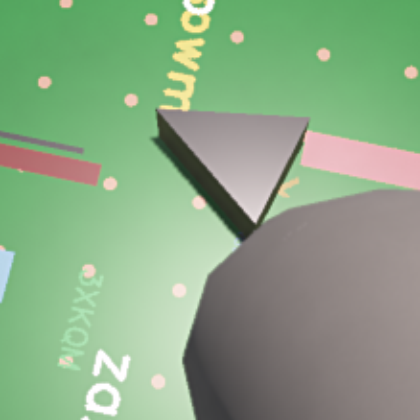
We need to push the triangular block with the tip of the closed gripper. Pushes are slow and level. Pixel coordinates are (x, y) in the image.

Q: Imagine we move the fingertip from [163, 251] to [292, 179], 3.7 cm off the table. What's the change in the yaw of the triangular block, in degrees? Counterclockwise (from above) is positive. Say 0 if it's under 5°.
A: 50
